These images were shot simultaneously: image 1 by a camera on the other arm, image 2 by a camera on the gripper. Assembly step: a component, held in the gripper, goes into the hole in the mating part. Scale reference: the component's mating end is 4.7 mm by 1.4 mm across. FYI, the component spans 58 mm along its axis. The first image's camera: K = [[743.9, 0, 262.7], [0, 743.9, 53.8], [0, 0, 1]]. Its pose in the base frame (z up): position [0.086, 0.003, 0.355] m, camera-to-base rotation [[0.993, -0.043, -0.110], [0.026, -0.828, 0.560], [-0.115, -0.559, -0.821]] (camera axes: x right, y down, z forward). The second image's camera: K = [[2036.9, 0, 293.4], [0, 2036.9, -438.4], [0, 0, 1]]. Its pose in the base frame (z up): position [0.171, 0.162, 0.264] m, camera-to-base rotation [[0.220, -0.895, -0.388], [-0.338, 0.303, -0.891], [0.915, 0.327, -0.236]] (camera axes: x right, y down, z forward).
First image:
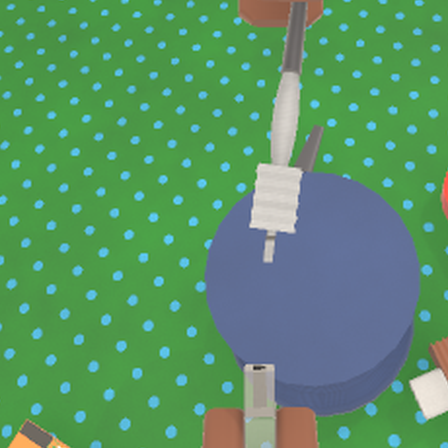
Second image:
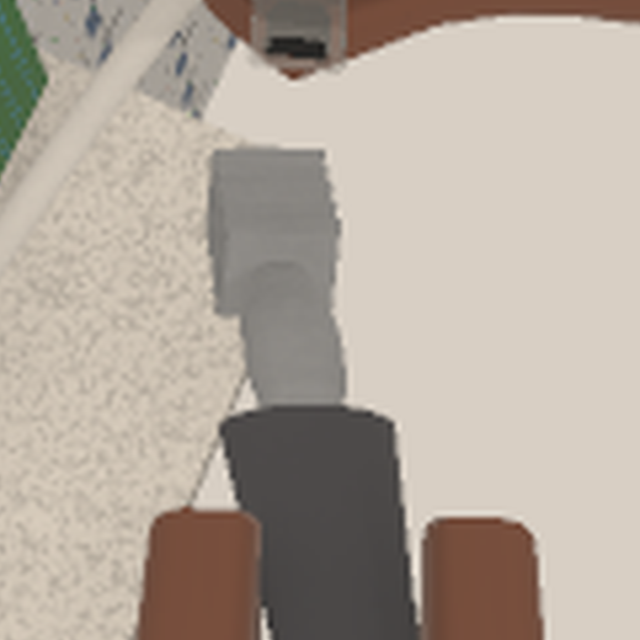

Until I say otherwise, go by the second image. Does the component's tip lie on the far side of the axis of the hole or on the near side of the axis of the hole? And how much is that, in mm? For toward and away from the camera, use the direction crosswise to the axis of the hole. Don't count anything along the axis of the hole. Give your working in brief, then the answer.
The second image: tip at [257, 154], hole at [297, 48]
The first image: tip at [267, 260], hole at [259, 367]
Let g be the gap along the axis, d the offset away from the second image's camera, and s the offset to the right in the second image
s ≈ -2.5 mm
In the second image it looks 7.8 mm out along the axis: 0.59 g + 0.8 d + 0.01 s = 7.8
In the first image it looks 15.6 mm out along the axis: 0.99 g - 0.12 s = 15.6
Solving: g = 15.5 mm, d = -1.6 mm
Final answer: Near side, 1.6 mm
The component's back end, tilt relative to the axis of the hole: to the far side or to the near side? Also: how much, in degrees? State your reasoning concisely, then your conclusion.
If it were straight, the component would be seen about 39° from end-on
It's seen about 32° from end-on
Its back end leans 39 - 32 = 7° to the near side, so its tip points to the far side
Final answer: Near side, 7°
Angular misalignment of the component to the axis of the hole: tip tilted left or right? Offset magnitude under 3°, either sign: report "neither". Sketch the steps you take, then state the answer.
Tip at [257, 154]
30 mm back along its center line: [307, 429]
If it were straight, that would be at [231, 481]
The difference has a component of 72.1 px right
At about 16.63 px/mm, that's 72.1 / 16.63 = 4.3 mm
Its back end leans asin(4.3 / 30) = 8° that way, so its tip points left
Final answer: Left
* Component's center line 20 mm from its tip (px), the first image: [283, 133]
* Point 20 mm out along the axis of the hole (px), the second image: [287, 216]
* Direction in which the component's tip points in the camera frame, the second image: [-0.12, -0.27, 0.96]
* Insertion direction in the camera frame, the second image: [0.04, -0.39, 0.92]
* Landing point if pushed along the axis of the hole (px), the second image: [267, 29]
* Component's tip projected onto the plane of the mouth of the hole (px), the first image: [269, 365]
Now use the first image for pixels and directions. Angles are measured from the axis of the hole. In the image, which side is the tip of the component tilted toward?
Left
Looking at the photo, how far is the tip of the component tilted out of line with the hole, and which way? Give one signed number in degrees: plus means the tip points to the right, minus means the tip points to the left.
-8°
